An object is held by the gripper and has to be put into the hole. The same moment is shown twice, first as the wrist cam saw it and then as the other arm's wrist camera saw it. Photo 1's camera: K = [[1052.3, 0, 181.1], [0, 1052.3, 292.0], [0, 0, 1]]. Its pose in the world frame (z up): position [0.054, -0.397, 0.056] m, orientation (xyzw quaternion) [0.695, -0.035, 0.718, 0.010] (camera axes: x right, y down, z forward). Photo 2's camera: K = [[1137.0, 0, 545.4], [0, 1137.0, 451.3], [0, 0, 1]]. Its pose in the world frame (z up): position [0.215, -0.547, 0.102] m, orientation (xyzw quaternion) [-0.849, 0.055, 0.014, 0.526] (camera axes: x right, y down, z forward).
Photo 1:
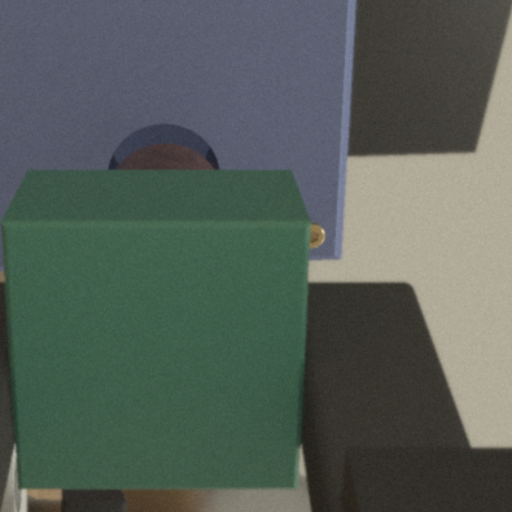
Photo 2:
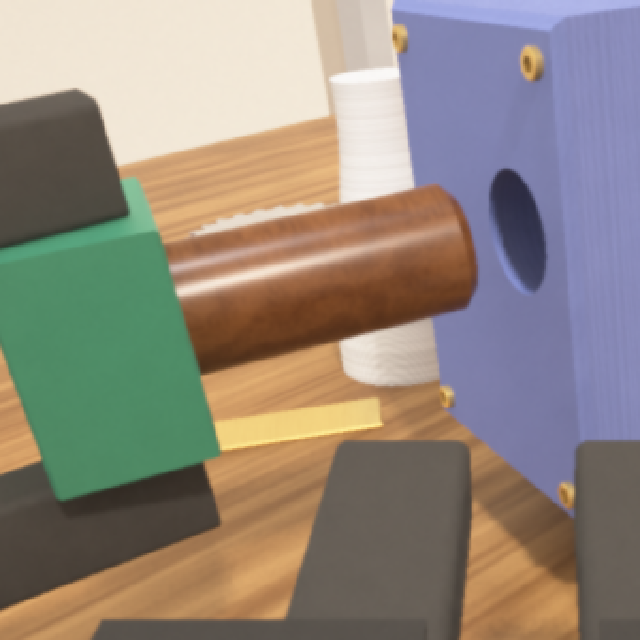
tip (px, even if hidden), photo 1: (165, 197)
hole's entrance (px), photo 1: (163, 178)
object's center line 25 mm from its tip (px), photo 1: (162, 253)
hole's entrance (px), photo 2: (516, 232)
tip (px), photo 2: (460, 244)
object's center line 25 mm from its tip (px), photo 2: (281, 286)
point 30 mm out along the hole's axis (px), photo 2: (311, 278)
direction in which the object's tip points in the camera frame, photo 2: [0.92, -0.27, 0.28]
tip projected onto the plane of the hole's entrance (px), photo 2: (516, 232)
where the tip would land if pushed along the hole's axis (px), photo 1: (163, 177)

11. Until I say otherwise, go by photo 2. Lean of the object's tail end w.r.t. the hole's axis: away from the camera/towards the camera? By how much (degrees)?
6 degrees away

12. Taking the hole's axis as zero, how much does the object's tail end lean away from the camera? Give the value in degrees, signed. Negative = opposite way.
+6

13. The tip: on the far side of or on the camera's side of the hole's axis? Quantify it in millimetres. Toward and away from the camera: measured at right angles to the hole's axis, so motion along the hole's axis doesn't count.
0.2 mm to the far side
